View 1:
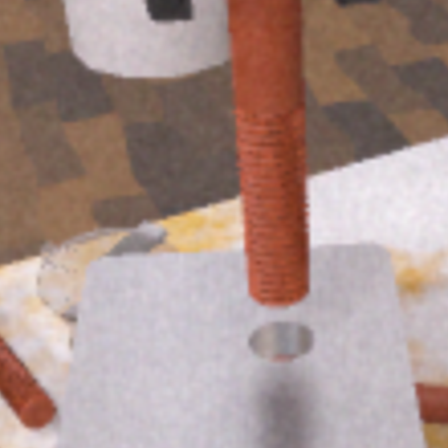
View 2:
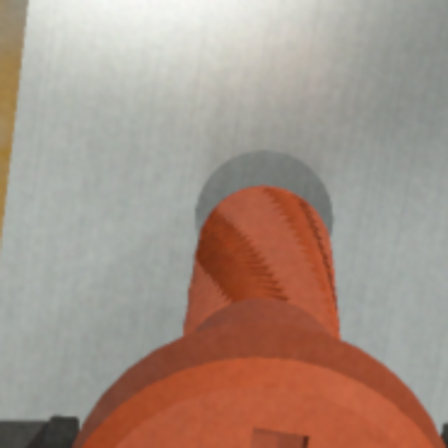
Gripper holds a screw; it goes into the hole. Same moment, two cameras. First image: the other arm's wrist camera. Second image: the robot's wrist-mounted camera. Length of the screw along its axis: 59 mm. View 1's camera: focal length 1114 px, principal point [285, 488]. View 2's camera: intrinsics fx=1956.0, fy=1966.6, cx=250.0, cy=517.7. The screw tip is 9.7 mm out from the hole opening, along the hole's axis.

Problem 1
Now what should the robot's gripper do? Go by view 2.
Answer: It's lined up and straight, so guide it straight in.
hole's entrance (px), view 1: [281, 340]
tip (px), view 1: [279, 290]
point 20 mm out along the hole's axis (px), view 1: [276, 233]
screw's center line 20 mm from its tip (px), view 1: [273, 174]
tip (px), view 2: [263, 250]
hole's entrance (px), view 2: [264, 219]
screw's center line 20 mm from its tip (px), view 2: [262, 325]
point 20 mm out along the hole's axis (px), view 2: [262, 286]
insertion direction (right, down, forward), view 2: [0.01, -0.37, 0.93]
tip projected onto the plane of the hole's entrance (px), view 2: [264, 219]
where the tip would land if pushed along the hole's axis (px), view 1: [281, 340]
